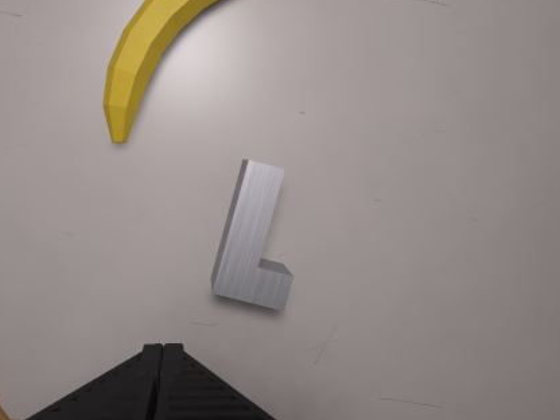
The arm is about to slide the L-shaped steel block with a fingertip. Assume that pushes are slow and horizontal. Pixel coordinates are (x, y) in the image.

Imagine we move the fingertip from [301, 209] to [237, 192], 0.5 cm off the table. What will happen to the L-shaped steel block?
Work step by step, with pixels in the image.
In the image, it goes mostly left.
The center of mass is at [249, 239].
The push's line passes above the center of mass.
Pushing left, above the center of mass, turns it counterclockwise.
Answer: It slides, and turns counterclockwise by about 45° (seen from above).
